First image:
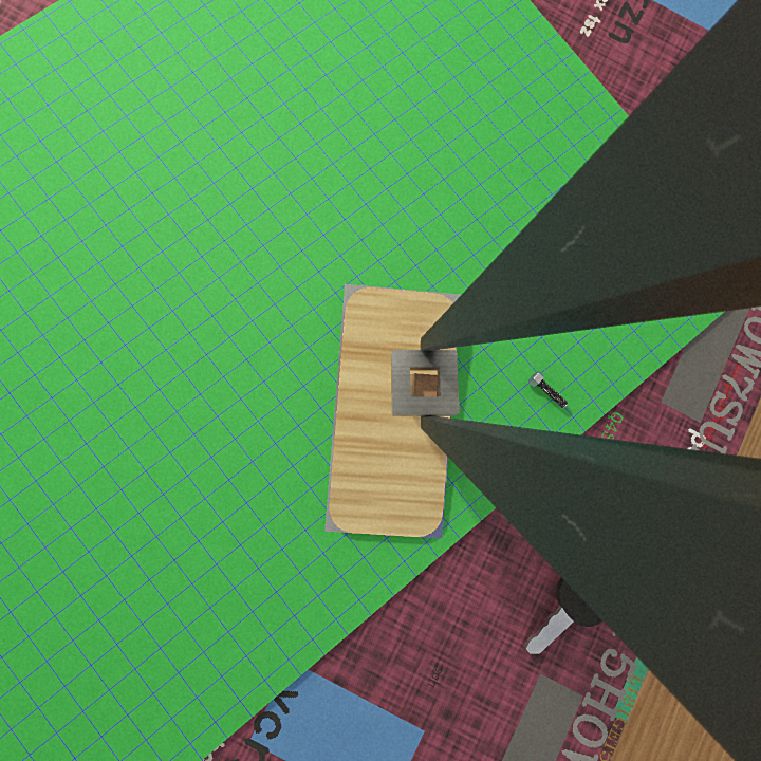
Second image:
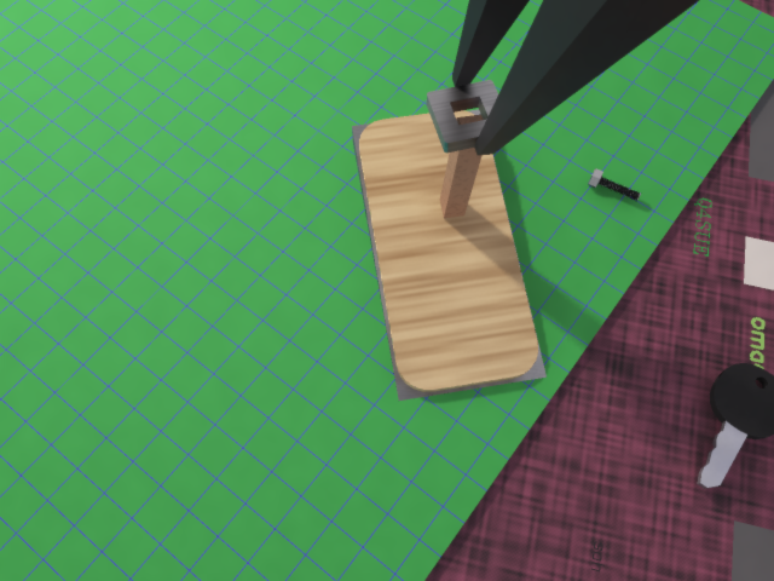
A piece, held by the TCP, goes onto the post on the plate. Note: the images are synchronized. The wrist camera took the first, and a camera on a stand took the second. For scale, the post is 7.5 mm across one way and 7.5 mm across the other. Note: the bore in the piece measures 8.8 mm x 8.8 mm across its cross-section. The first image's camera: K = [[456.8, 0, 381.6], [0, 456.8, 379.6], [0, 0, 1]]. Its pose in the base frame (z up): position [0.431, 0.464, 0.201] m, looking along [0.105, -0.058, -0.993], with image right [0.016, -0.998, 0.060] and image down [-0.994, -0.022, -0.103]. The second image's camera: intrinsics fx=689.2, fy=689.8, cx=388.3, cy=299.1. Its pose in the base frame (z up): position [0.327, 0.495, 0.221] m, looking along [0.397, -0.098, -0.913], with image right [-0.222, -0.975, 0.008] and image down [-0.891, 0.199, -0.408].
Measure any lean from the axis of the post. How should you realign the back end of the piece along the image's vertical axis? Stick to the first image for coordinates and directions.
Tilt it down
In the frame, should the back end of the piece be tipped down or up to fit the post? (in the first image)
down
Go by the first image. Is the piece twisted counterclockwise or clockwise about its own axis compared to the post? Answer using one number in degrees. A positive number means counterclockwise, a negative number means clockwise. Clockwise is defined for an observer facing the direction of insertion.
5
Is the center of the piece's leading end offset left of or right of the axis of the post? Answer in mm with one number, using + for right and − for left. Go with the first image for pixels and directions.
-1.3
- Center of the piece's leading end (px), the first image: (423, 384)
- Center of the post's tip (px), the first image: (426, 386)
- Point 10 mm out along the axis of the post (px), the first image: (431, 386)
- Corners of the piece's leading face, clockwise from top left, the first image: (390, 353), (453, 353), (456, 416), (391, 416)
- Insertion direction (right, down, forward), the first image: [-0.05, 0.01, 1.00]
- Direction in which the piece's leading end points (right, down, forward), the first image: [-0.05, 0.19, 0.98]
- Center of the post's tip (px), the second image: (472, 126)
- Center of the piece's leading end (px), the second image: (468, 121)
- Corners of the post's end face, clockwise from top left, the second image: (458, 117), (481, 114), (485, 134), (463, 137)
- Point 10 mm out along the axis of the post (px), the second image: (477, 105)
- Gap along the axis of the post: 1.9 mm
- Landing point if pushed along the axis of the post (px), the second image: (467, 125)
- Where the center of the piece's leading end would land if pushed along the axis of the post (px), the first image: (422, 384)
